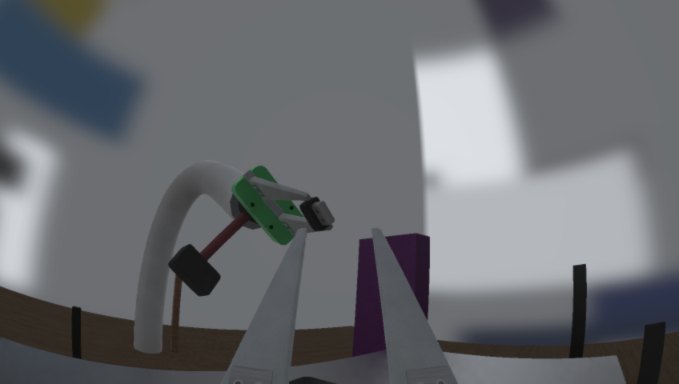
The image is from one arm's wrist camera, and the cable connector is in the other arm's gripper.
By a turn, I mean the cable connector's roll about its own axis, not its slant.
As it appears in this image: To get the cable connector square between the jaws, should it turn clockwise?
No

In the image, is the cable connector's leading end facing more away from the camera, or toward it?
Toward
